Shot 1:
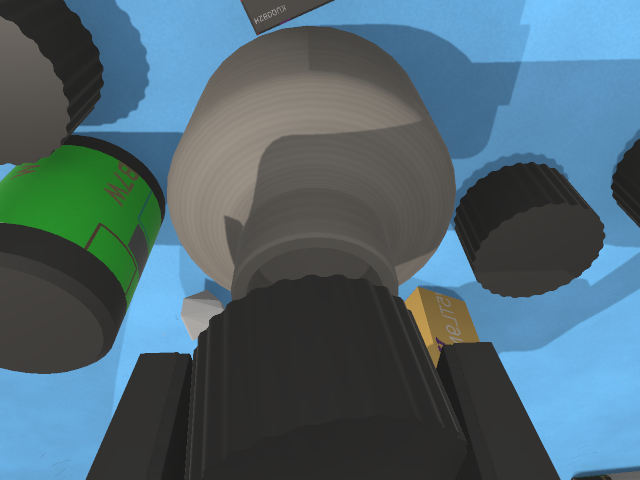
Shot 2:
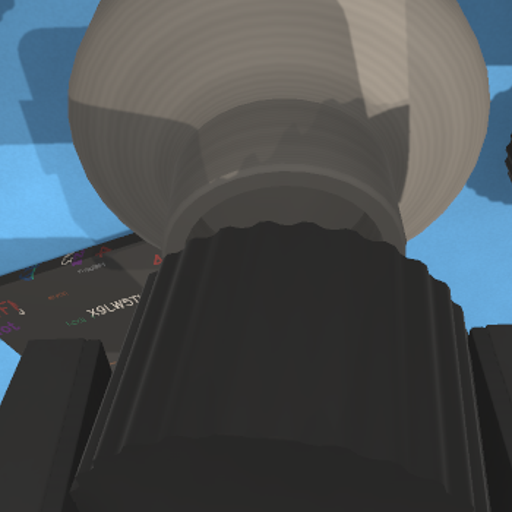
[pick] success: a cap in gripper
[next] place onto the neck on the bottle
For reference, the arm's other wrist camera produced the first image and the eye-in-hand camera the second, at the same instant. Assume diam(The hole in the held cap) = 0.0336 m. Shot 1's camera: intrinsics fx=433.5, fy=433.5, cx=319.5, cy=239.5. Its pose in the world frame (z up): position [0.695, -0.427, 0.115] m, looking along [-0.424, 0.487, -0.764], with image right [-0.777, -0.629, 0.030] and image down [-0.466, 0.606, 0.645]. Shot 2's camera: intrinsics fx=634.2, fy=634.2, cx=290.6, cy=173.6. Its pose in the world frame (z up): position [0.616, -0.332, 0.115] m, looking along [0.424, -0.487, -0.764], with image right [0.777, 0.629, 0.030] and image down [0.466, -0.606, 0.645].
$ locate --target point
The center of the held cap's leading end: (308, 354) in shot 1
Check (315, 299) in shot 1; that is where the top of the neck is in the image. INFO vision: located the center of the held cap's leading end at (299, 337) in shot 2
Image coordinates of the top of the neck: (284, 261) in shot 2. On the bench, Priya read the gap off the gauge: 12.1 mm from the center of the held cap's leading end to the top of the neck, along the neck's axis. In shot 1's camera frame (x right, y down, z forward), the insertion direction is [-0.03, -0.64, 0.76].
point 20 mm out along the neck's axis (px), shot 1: (318, 395)
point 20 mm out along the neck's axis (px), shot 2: (288, 402)
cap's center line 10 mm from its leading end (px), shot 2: (290, 418)
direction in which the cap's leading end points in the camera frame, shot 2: [0.10, -0.64, 0.76]
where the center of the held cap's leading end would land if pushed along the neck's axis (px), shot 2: (295, 259)
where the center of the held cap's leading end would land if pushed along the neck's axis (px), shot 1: (307, 300)

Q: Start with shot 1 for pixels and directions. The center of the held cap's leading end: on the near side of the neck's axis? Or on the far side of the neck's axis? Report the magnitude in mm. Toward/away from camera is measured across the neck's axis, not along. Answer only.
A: 0.3 mm to the far side

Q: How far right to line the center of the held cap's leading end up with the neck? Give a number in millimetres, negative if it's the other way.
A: 1.5

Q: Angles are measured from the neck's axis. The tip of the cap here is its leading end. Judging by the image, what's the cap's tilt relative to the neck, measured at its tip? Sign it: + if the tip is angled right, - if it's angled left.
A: -7.7°

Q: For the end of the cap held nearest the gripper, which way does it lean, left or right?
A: right

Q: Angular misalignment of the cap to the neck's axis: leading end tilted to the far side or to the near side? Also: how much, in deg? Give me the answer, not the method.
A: 0.1 degrees to the far side
